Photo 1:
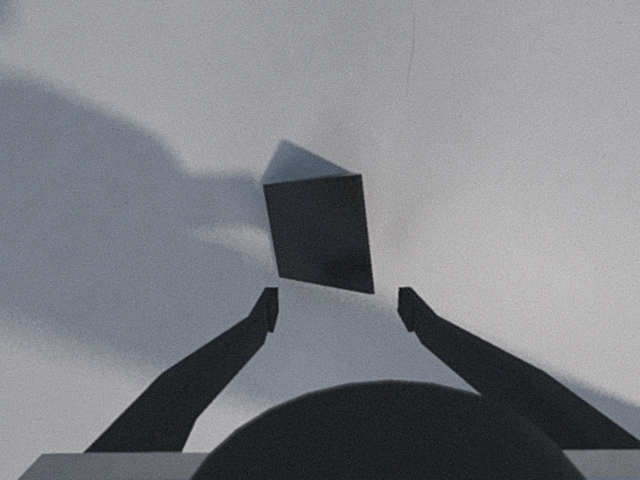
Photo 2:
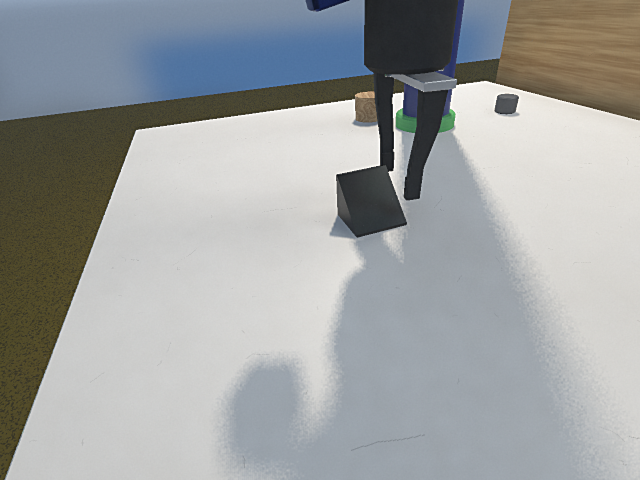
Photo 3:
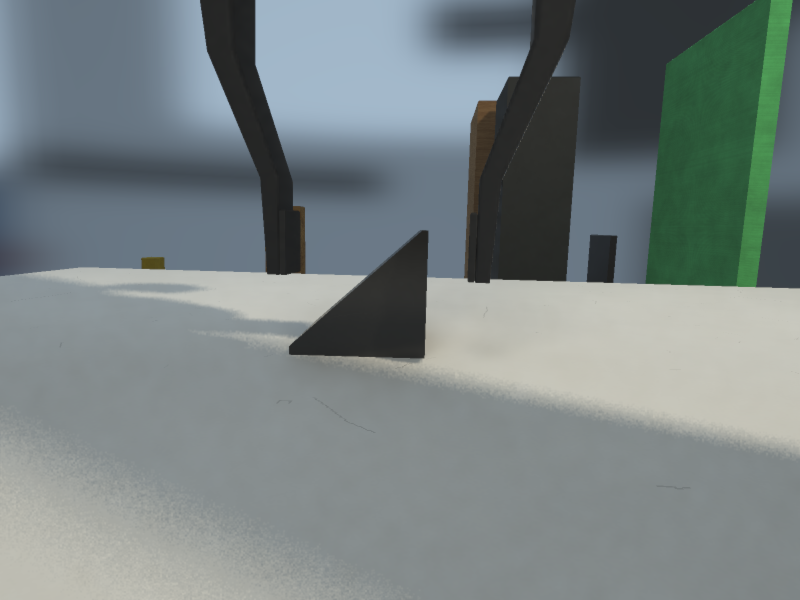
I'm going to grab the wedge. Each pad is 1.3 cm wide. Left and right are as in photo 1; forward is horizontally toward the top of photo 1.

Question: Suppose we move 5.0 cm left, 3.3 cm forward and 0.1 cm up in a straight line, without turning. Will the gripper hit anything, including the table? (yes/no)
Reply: yes
